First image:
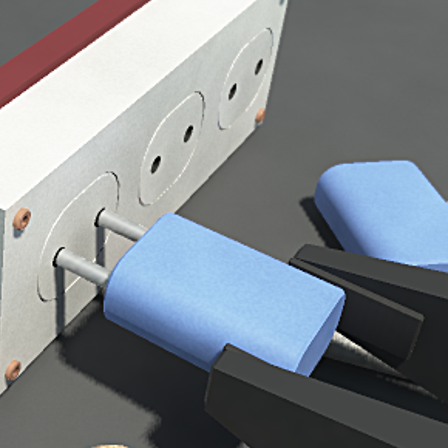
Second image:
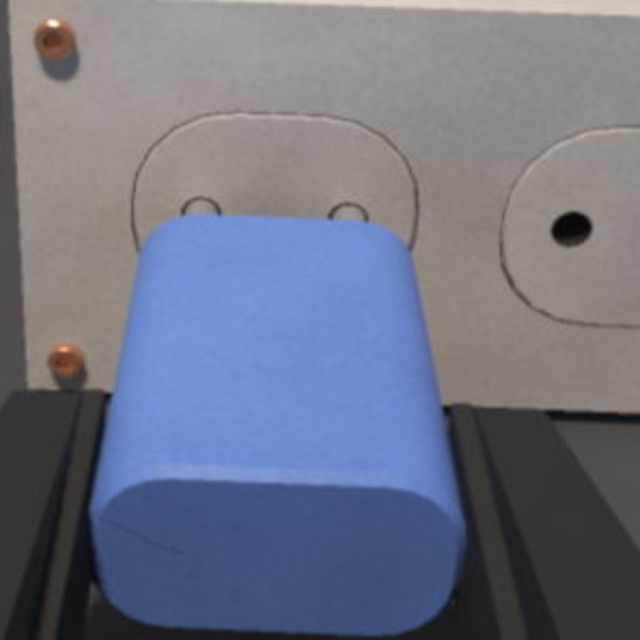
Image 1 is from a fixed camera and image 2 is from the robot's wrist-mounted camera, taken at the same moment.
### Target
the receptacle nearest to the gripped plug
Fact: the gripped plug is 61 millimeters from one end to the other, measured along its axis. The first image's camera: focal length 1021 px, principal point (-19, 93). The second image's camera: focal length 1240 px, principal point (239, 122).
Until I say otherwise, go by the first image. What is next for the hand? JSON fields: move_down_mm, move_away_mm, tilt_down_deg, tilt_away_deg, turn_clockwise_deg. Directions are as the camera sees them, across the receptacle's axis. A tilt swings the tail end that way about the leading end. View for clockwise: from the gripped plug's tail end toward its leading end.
{"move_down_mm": 0.4, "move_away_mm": 0.3, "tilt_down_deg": 0, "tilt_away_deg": 0, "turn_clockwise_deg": 0}
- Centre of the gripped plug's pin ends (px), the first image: (80, 235)
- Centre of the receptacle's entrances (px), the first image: (79, 236)
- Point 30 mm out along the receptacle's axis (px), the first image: (188, 289)
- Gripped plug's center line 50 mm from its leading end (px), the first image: (270, 327)
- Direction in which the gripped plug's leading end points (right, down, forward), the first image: [-0.80, -0.34, 0.50]
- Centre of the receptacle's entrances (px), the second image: (274, 218)
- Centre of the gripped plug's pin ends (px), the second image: (274, 215)
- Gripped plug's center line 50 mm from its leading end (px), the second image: (275, 475)
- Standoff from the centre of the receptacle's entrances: 0.2 mm
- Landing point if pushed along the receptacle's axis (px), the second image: (274, 214)
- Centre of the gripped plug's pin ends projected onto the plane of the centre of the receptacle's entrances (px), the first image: (80, 235)
